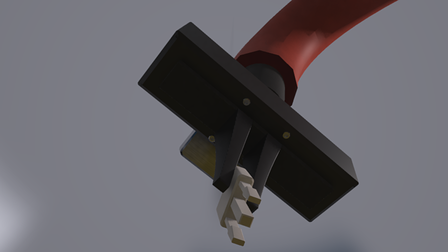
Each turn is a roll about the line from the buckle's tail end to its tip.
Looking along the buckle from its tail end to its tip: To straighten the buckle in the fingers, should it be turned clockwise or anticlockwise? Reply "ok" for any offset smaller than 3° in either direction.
anticlockwise

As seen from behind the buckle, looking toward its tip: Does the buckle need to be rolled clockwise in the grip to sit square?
no

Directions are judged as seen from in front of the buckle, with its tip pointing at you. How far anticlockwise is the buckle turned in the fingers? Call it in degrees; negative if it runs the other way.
19

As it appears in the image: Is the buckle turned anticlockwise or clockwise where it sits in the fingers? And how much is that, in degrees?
19° anticlockwise

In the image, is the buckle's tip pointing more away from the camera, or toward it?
toward
